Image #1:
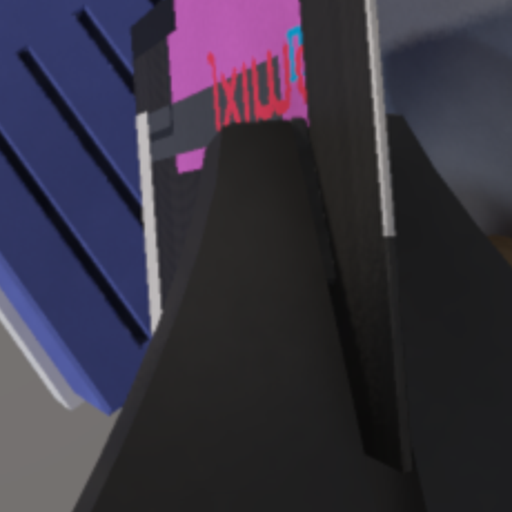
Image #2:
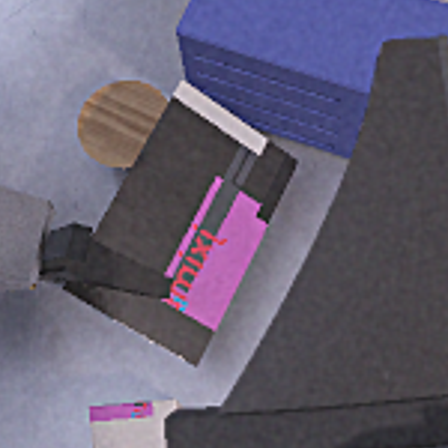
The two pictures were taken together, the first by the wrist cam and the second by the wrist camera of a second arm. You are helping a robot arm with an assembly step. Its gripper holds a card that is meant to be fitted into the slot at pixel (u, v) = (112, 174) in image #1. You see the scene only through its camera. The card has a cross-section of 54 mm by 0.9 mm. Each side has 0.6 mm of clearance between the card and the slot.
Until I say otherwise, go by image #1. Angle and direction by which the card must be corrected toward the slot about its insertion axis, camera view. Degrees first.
31° counterclockwise

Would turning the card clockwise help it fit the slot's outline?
No.

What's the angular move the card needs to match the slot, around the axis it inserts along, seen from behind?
31 degrees counterclockwise

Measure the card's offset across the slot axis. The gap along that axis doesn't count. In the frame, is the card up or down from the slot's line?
It's down from the line in the frame.

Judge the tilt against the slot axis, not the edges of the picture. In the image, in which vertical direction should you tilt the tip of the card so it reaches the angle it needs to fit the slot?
Down

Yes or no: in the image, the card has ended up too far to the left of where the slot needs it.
No

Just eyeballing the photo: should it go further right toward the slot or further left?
It should go further left.

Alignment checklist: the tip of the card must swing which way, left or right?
right

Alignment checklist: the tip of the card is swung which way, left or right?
left

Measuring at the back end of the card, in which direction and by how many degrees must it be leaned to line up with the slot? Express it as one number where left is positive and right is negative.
+2°
